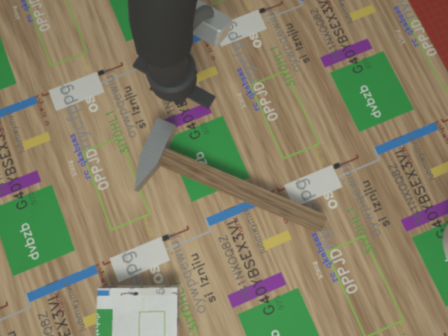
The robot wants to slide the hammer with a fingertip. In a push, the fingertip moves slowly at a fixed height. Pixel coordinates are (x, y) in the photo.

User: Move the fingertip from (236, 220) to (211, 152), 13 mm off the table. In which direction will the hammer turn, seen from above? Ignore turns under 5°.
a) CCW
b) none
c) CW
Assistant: a
